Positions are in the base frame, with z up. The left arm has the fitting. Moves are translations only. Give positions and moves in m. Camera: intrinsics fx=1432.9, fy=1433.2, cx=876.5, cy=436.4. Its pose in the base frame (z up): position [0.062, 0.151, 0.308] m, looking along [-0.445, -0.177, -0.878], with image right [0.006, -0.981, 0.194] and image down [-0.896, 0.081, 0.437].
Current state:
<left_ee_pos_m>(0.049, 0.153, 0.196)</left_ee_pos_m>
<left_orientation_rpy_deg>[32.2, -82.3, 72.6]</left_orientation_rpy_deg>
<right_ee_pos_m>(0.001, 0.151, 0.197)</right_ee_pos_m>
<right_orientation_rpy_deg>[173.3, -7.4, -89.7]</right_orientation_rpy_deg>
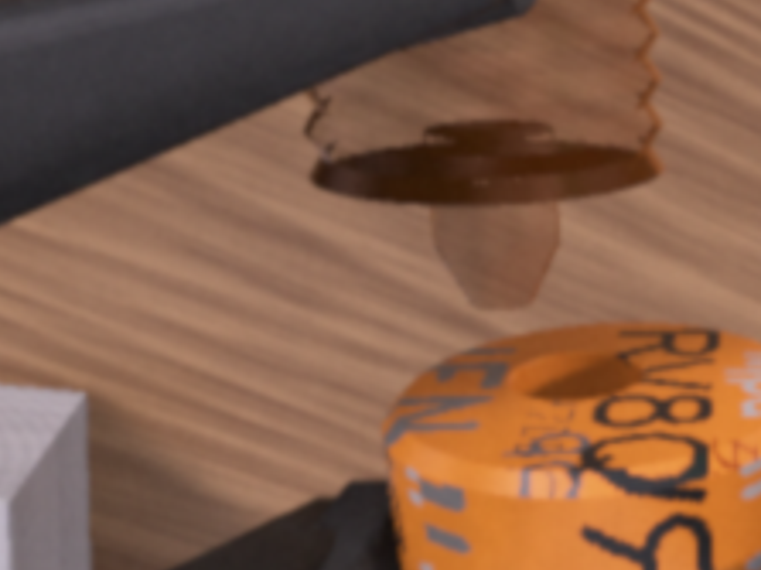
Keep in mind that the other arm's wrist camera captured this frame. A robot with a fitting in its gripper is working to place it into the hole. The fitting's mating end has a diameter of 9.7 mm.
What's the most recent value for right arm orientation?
[173.3, -7.4, -89.7]
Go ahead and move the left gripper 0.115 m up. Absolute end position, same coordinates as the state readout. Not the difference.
(0.049, 0.153, 0.311)
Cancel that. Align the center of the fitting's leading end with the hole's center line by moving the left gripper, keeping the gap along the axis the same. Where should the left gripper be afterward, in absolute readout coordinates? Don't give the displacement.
(0.049, 0.148, 0.197)
